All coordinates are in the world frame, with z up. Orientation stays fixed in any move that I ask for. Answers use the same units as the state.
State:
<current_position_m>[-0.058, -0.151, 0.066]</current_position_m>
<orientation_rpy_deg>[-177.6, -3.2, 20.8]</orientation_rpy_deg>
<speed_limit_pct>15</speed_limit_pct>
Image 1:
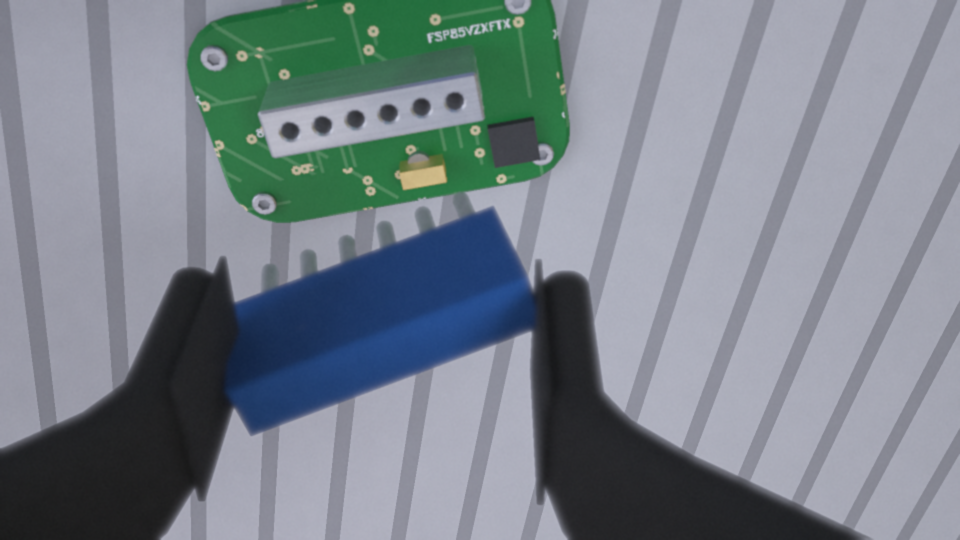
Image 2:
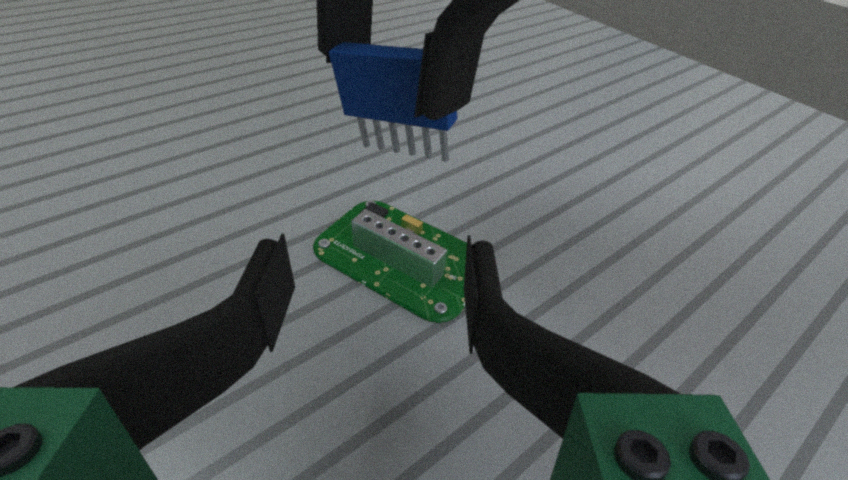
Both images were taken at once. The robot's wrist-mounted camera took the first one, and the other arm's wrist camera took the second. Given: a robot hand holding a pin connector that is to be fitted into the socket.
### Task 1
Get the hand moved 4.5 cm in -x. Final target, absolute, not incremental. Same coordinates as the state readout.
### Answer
[-0.103, -0.151, 0.066]

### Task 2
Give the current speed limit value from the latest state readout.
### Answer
15%
